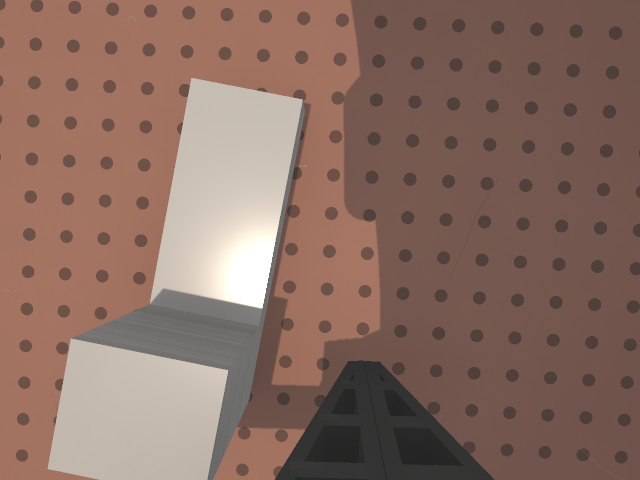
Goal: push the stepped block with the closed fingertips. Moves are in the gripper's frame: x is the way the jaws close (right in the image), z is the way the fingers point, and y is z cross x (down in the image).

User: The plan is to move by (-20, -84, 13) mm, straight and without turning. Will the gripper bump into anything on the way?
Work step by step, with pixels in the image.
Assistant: Path of the gripper's tip: (362, 385) to (298, 87)
Height above the table: 15 mm to 29 mm
Nothing is in the way.
Answer: No.
